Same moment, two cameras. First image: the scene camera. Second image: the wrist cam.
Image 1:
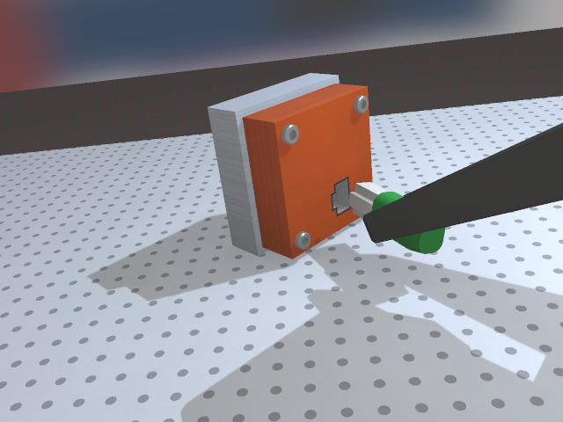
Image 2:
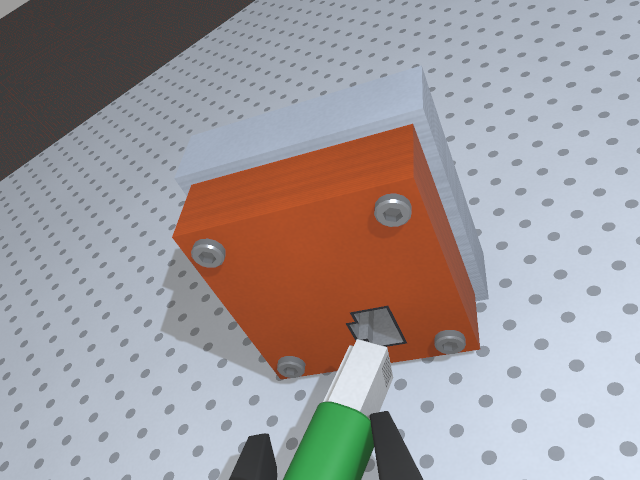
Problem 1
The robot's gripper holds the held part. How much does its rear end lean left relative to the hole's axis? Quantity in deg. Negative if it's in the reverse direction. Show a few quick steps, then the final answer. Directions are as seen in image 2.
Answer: Tip at (375, 357)
20 mm back along its center line: (338, 444)
If it were straight, that would be at (372, 447)
The difference has a component of 34.3 px left
At about 5.32 px/mm, that's 34.3 / 5.32 = 6.4 mm
Its rear end leans asin(6.4 / 20) = 19° that way, so its tip points right
=> +19

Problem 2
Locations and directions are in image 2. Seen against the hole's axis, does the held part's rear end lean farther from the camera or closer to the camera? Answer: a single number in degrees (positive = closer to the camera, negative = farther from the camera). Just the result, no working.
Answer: -6

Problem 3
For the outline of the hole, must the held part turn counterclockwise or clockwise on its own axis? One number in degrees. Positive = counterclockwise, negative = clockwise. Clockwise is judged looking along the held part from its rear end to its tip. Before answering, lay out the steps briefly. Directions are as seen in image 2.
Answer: Across its tip, its midline runs from (356, 352) to (395, 363)
Matched to the hole, that would run from (357, 354) to (394, 360)
So it's rolled about 12° clockwise
=> +12

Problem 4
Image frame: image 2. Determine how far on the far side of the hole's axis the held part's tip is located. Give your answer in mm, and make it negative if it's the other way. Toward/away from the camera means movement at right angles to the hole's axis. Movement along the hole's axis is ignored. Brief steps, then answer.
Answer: Image 2: tip at (375, 357), hole at (379, 328)
Image 1: tip at (361, 197), hole at (342, 196)
Let g be the gap along the axis, d the offset away from image 2's camera, and s the offset to the right in image 2
s ≈ -0.4 mm
In image 2 it looks 6.1 mm out along the axis: 0.79 g + 0.61 d = 6.1
In image 1 it looks -1.6 mm across the axis (down is positive): 0.98 d - 0.19 s = -1.6
Solving: g = 9.0 mm, d = -1.7 mm
=> -1.7

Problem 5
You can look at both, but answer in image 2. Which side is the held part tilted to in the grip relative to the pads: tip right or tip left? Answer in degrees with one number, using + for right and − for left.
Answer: +31

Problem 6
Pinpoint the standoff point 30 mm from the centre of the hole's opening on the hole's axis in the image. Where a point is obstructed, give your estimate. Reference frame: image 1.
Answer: (408, 214)

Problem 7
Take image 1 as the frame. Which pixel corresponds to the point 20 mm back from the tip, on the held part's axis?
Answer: (392, 214)

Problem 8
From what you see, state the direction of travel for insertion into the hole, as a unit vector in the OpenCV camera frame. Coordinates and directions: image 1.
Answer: [-0.70, -0.23, 0.68]

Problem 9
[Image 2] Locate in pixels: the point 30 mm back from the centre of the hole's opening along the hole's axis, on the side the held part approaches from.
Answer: (374, 456)

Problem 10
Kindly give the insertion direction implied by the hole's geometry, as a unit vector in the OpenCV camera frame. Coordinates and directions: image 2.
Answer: [0.10, -0.70, 0.71]

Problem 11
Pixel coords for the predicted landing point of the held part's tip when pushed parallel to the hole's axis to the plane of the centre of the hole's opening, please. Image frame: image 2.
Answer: (377, 323)

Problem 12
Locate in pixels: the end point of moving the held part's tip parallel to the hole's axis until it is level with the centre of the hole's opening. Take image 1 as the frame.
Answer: (342, 192)

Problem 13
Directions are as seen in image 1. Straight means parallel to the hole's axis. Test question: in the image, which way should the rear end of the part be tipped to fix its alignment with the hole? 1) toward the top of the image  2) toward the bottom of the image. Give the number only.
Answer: 1

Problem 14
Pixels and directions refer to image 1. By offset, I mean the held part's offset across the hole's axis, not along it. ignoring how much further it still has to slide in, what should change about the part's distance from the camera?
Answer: make it farther
